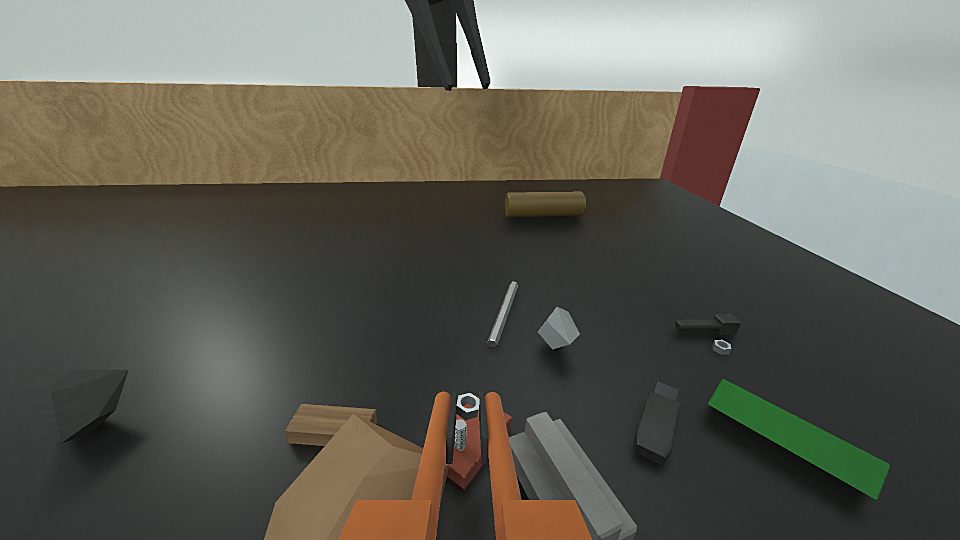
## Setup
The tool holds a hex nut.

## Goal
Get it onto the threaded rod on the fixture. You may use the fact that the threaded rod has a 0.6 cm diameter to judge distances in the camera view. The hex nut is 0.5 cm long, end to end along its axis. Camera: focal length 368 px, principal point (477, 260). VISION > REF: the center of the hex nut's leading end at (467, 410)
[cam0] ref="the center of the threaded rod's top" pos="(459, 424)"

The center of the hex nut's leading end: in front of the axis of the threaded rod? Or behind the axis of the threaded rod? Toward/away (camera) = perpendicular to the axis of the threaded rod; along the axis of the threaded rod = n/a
In front
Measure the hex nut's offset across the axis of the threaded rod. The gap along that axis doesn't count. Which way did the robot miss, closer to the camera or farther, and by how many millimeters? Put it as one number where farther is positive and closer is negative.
-2 mm
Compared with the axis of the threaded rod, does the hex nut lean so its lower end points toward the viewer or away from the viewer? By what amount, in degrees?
Toward, 2 deg
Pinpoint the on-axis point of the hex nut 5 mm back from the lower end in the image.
(468, 402)
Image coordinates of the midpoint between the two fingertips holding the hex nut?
(467, 401)
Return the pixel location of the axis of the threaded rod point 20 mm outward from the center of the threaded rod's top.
(459, 393)
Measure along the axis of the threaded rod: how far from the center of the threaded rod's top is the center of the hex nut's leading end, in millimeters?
12 mm
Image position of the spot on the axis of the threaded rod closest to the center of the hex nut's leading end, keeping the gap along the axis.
(459, 406)
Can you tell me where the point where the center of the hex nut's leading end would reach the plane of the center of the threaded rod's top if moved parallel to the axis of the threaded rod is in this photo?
(466, 428)
